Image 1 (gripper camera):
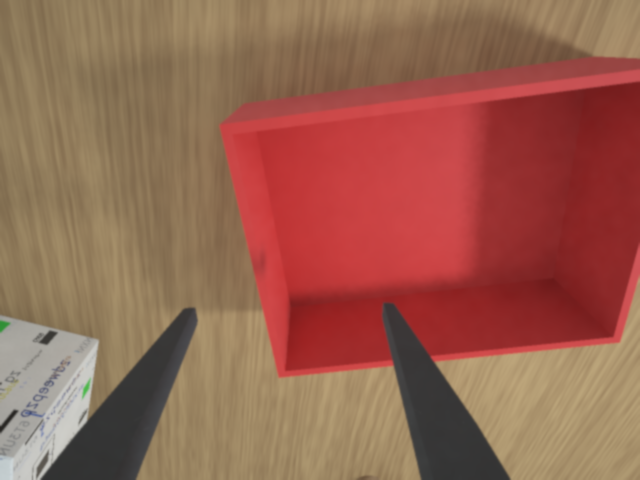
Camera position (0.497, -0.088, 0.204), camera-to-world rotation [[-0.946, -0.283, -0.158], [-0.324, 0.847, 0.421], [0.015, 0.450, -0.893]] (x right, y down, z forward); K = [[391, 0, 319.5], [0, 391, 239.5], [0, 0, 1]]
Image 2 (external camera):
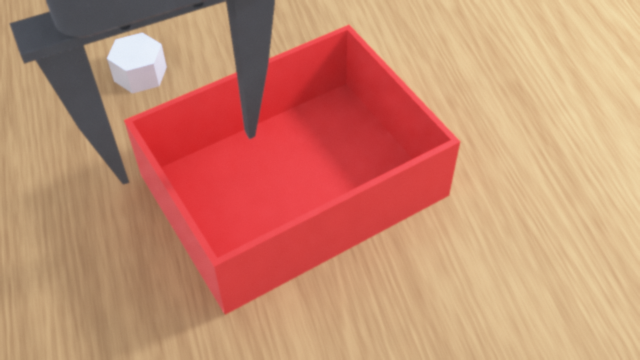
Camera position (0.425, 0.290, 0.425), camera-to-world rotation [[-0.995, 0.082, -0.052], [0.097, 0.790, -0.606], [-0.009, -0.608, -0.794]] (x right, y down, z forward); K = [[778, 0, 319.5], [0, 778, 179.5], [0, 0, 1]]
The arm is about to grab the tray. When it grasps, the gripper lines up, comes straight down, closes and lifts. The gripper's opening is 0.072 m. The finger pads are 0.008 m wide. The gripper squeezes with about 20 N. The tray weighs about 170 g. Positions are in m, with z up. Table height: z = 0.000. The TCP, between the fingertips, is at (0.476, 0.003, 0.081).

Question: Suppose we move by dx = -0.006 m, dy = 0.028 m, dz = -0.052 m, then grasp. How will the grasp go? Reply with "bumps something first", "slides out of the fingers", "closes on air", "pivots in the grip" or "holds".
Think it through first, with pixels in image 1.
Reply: Open fingertips: (223, 296) and (356, 292)
Their height above the table: 0.029 m
Way in: clear.
The fingers overlap it by 0.028 m from their tips.
Width at the pads: 0.004 m
Once gripped, the pads press on it head-on.
Weight: about 170 g
Center of mass: (427, 216), 0.089 m horizontally from the middle of where it's gripped
The pads can hold that.
Answer: holds
